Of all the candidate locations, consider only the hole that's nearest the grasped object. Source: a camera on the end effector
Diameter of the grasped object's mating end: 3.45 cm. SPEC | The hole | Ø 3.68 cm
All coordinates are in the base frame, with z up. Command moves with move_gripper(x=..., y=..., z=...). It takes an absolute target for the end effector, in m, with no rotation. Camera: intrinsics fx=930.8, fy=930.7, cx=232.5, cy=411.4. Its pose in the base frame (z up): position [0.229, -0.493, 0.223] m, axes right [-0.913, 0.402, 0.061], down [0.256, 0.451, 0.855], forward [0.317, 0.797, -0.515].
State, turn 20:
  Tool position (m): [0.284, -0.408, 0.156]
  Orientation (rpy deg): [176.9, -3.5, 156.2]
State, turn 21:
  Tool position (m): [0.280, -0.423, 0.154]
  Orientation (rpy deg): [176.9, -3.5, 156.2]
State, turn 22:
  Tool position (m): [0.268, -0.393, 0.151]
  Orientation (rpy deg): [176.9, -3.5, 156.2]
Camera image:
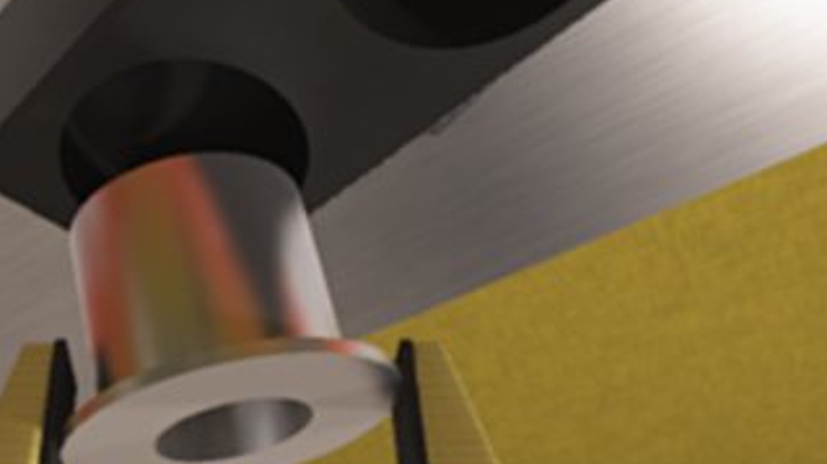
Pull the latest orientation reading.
[176.9, -3.5, 156.2]
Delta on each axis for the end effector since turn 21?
[-0.012, 0.030, -0.003]
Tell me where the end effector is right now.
[0.268, -0.393, 0.151]
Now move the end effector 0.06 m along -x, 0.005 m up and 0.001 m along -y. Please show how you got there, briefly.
Now at [0.268, -0.393, 0.151]
Move by [-0.060, -0.001, 0.005]
x: 0.268 - 0.060 = 0.208
y: -0.393 - 0.001 = -0.394
z: 0.151 + 0.005 = 0.156
=> move_gripper(x=0.208, y=-0.394, z=0.156)
